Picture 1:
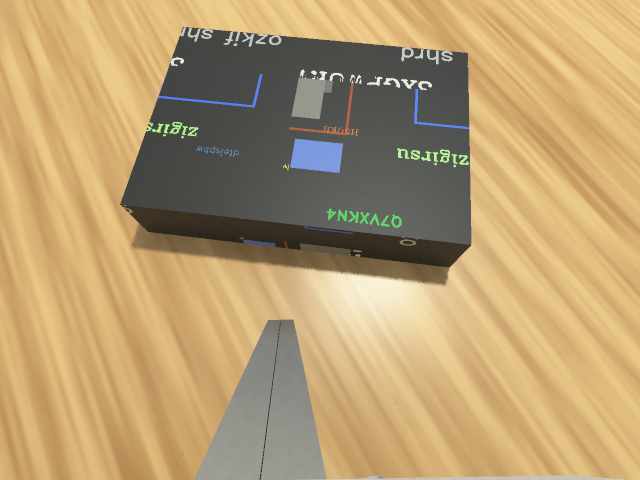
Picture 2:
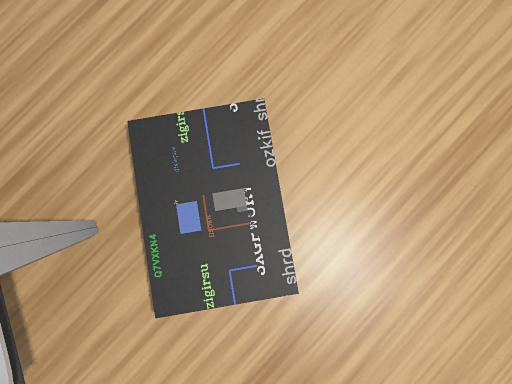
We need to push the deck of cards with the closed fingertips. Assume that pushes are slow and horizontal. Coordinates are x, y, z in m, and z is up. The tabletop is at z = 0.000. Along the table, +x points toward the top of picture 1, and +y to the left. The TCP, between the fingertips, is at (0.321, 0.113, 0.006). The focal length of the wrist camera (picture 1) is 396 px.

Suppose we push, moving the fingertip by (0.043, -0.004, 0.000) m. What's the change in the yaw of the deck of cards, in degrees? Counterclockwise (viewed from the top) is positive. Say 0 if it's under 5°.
0

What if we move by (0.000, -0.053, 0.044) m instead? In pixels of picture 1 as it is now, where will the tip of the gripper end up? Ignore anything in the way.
(587, 288)
